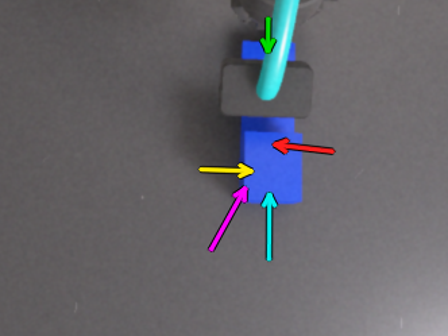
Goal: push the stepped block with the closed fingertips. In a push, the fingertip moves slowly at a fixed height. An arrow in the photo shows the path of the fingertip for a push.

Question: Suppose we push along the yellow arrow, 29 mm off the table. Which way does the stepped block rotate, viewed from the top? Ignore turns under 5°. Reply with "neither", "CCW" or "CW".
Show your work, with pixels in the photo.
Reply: The push goes from (201, 169) to (250, 171).
In the photo, it goes mostly right.
The center of mass is at (268, 146).
The push's line passes below the center of mass.
Pushing right, below the center of mass, turns it counterclockwise.
Answer: CCW
